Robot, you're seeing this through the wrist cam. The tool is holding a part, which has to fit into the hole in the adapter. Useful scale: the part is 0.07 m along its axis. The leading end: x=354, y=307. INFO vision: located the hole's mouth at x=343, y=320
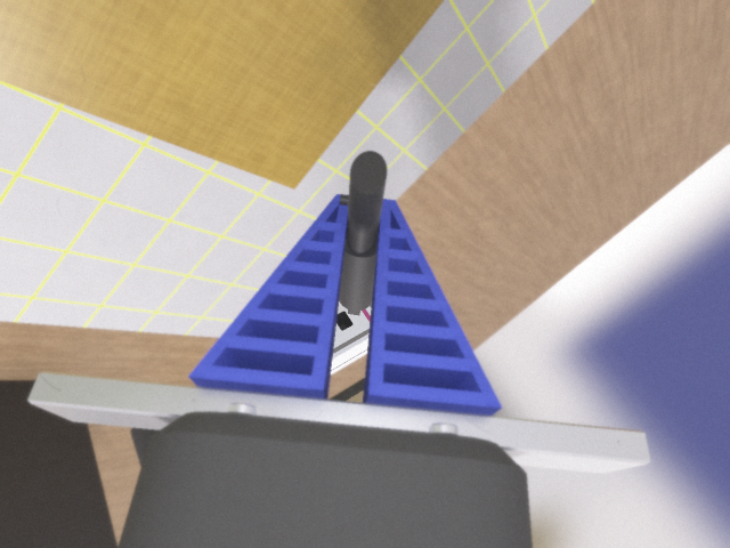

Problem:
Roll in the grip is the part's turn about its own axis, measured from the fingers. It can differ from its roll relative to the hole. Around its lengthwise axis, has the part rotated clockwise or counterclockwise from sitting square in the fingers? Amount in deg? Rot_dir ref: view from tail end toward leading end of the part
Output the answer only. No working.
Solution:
Clockwise, 3 deg
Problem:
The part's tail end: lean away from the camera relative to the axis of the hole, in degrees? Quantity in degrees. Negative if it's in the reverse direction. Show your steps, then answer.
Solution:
If it were straight, the part would be seen about 24° from end-on
It's seen about 25° from end-on
Its tail end leans 25 - 24 = 1° away from the camera, so its leading end points toward the camera
Answer: 1
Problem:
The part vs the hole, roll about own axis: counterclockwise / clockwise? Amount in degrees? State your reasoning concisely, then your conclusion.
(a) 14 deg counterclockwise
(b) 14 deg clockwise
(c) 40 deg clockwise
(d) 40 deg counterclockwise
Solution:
Across its leading end, its midline runs from x=348, y=306 to x=360, y=308
Matched to the hole, that would run from x=349, y=310 to x=359, y=304
So it's rolled about 40° clockwise
Answer: c
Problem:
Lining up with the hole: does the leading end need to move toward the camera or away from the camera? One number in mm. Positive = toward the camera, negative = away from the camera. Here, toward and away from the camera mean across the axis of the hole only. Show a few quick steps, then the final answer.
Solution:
Leading end at x=354, y=307, hole at x=343, y=320
Gap along the axis ≈ 7.3 mm
Pushed straight in, it lands at x=354, y=316
Its miss has a component of 5.3 px away from the camera
Scale that way ≈ 2.58 px/mm
Offset = 5.3 / 2.58 = 2.1 mm
Answer: 2.1
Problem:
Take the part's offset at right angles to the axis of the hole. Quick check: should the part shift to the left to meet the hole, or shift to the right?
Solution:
It should shift to the left.
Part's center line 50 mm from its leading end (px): x=363, y=225
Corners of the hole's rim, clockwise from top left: x=332, y=316, x=344, y=310, x=353, y=324, x=341, y=331
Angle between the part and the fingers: 90 deg
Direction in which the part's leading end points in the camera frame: [-0.06, 0.48, 0.88]
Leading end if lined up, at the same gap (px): x=343, y=312
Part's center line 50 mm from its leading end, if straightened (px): x=361, y=226
